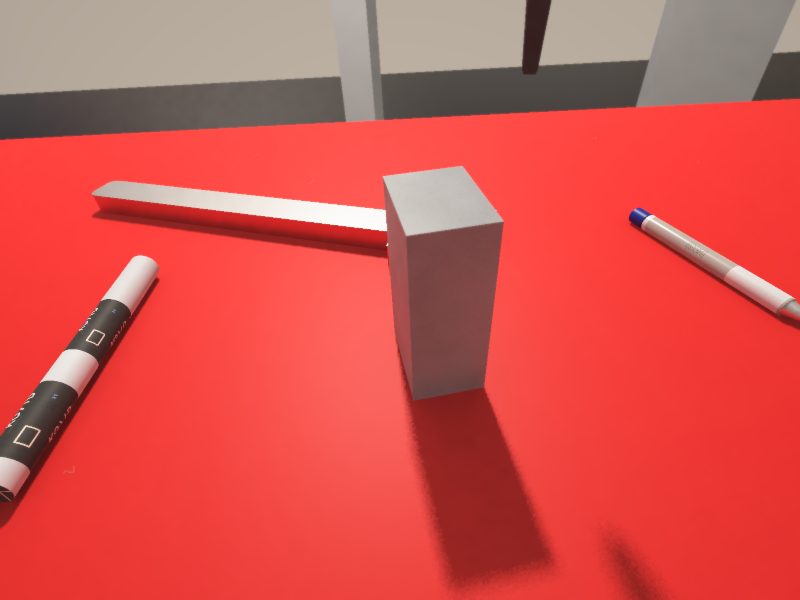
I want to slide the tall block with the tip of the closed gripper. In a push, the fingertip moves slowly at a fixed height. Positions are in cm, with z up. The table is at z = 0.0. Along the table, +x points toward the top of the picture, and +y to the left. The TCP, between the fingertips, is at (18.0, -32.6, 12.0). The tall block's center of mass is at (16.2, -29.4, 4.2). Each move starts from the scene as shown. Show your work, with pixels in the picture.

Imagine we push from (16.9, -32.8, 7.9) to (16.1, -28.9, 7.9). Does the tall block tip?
Center of mass: (436, 288)
Path: (527, 199) to (422, 214)
The push is 7.9 cm up, and the edge of the base is 1.6 cm past the center of mass.
Tipping takes table friction over about 0.2, and most tables have more.
Answer: Yes

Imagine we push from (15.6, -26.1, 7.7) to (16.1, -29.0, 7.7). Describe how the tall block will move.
Center of mass: (436, 288)
Path: (344, 228) to (426, 216)
The push is 7.7 cm up, and the edge of the base is 1.6 cm past the center of mass.
Tipping takes table friction over about 0.2, and most tables have more.
Answer: It starts to tip over.
